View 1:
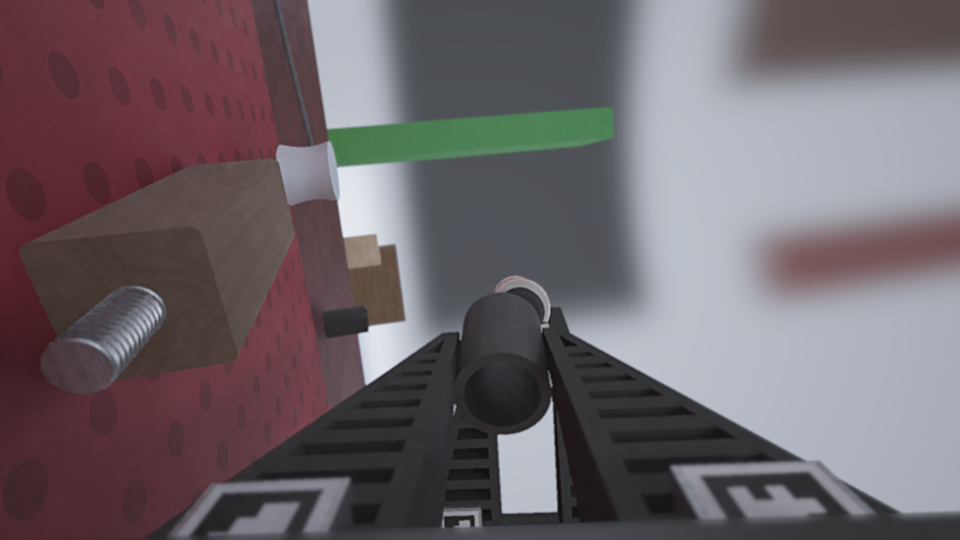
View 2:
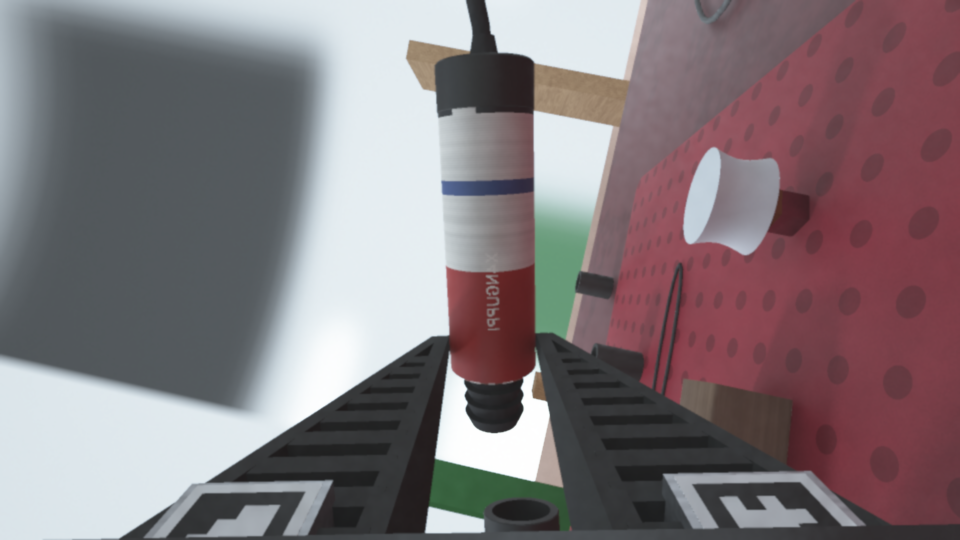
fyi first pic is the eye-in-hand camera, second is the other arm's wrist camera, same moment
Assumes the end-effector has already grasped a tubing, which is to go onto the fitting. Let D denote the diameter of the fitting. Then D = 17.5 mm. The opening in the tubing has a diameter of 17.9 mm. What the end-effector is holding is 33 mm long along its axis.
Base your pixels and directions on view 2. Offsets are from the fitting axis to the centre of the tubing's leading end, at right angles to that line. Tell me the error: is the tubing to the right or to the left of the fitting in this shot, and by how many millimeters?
To the right, 7.2 millimeters
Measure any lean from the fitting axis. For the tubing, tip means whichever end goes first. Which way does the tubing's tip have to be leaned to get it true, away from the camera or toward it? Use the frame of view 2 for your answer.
Toward
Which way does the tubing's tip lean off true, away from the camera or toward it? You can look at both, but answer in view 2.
Away
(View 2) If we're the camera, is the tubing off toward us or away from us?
toward us
